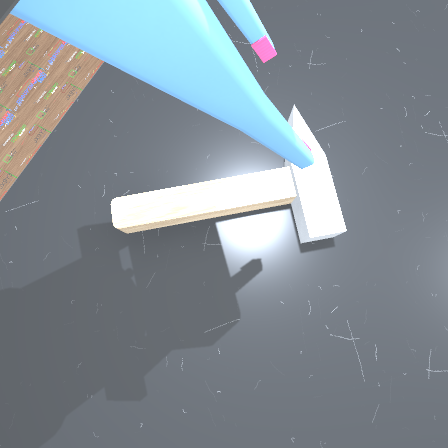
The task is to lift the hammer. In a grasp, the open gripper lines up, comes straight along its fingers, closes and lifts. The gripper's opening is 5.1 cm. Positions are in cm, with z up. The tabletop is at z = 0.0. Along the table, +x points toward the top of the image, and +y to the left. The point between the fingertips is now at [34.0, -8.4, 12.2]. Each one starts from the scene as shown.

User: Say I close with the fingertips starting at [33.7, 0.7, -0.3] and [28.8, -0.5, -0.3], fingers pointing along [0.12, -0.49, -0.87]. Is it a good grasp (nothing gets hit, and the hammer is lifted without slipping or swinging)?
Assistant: No.

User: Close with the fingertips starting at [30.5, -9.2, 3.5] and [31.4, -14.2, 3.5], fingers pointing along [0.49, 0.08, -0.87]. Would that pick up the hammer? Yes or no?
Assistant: No
